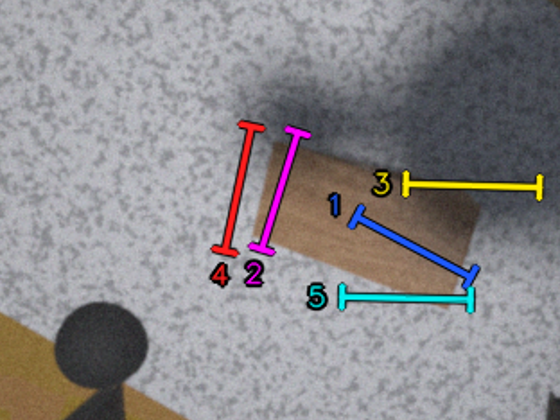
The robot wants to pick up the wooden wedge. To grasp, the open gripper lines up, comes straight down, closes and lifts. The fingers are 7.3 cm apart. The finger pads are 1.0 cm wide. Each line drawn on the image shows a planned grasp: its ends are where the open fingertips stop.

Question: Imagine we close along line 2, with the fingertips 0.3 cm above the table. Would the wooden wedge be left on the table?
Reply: No.
